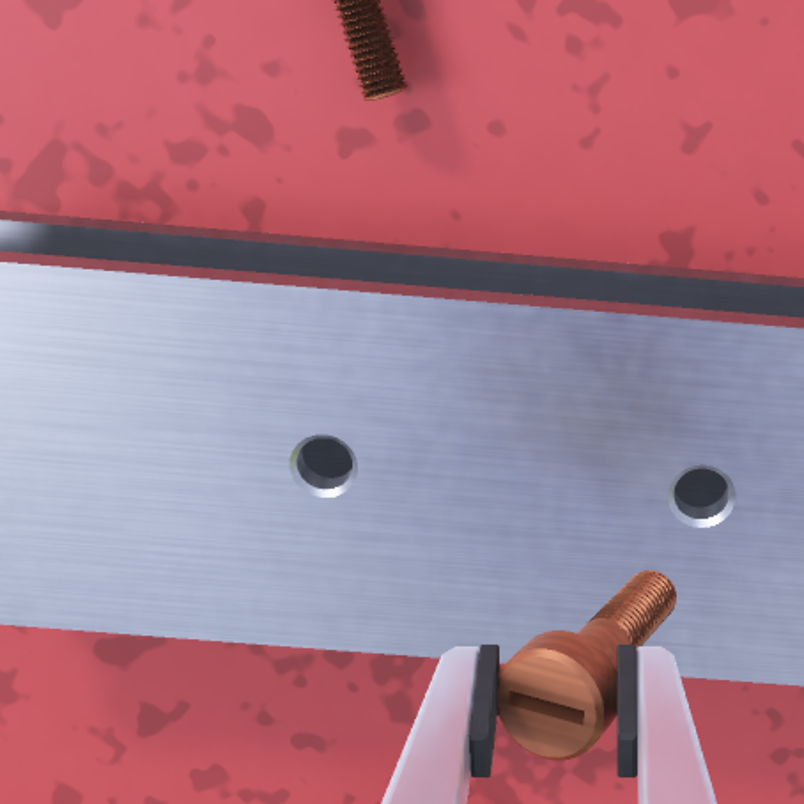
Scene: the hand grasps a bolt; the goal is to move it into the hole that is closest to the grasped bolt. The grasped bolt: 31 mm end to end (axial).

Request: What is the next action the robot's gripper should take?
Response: Tilt the bolt's rear end 20° right and 8° away from the camera, pivoting on its tip. Shift the bolt 7 mm right and 2 mm toward the camera. Then slide it straight in.
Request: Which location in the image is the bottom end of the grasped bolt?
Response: [653, 593]
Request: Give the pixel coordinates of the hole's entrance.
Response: [701, 496]
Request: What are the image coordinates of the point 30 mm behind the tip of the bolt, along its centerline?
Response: [548, 704]
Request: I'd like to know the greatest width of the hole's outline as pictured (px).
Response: 56 px
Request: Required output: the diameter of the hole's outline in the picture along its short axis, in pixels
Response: 51 px
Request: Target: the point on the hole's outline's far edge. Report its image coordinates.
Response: [703, 521]
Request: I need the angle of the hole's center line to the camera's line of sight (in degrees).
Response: 24°
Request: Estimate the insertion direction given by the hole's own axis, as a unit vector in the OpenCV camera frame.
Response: [0.00, -0.32, 0.95]
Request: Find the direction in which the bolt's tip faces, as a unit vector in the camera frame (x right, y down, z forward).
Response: [0.35, -0.21, 0.91]
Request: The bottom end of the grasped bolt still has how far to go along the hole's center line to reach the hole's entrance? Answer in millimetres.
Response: 20 mm
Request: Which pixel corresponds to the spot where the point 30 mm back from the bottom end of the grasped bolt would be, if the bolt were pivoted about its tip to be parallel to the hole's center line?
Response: [659, 742]
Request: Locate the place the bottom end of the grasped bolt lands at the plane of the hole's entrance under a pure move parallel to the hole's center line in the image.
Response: [649, 518]
